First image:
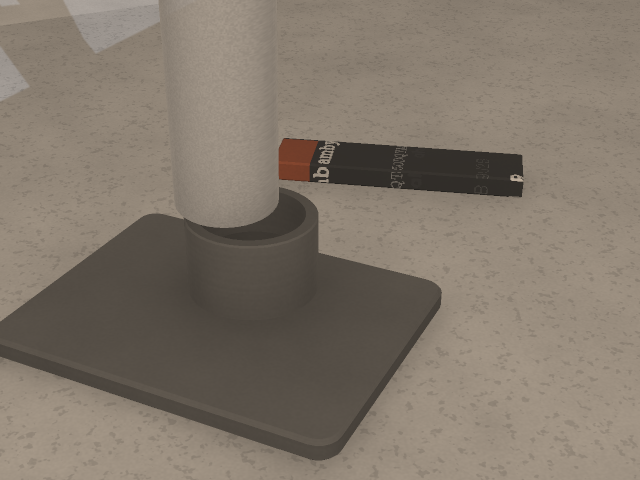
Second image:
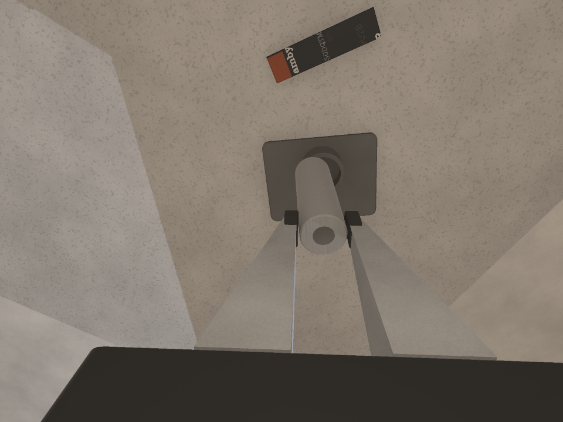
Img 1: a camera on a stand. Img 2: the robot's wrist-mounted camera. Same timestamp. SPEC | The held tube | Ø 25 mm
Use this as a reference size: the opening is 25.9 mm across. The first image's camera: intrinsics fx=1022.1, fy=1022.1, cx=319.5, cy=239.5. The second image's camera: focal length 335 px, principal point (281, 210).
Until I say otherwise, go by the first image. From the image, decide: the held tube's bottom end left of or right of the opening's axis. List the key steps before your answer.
Tip at (226, 198), opening at (251, 213)
Gap along the axis ≈ 1.3 mm
Pushed straight in, it lands at (226, 203)
Its miss has a component of 24.1 px left
Scale that way ≈ 4.21 px/mm
Offset = 24.1 / 4.21 = 5.7 mm
So: left
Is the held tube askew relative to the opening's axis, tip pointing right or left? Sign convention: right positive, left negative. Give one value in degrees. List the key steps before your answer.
Tip at (226, 198)
30 mm back along its center line: (221, 85)
If it were straight, that would be at (222, 80)
The difference has a component of 0.5 px left
At about 4.48 px/mm, that's 0.5 / 4.48 = 0.1 mm
Its rear end leans asin(0.1 / 30) = 0° that way
So: 0
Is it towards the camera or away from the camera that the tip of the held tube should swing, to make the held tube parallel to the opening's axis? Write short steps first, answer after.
Tip at (226, 198)
30 mm back along its center line: (221, 85)
If it were straight, that would be at (222, 80)
The difference has a component of 4.4 px towards the camera
At about 1.58 px/mm, that's 4.4 / 1.58 = 2.8 mm
Its rear end leans asin(2.8 / 30) = 5° that way, so its tip points away from the camera
So: towards
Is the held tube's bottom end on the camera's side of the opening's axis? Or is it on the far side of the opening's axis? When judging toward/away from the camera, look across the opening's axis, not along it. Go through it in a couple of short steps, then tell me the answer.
The first image: tip at (226, 198), opening at (251, 213)
The second image: tip at (312, 173), opening at (323, 174)
Let g be the gap along the axis, d the offset away from the first image's camera, and s the offset to the right in the first image
s ≈ -5.7 mm
In the first image it looks 3.7 mm out along the axis: 0.88 g + 0.47 d + 0.01 s = 3.7
In the second image it looks -2.1 mm out along the axis: 0.33 g - 0.86 d - 0.39 s = -2.1
Solving: g = 1.3 mm, d = 5.5 mm
So: far side
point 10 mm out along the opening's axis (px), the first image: (250, 175)
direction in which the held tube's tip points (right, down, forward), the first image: [-0.01, 0.82, 0.57]
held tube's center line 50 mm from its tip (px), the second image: (318, 206)
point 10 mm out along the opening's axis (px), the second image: (323, 178)
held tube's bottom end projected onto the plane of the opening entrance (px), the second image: (312, 172)
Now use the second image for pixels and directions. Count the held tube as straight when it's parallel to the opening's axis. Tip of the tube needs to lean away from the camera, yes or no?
Yes
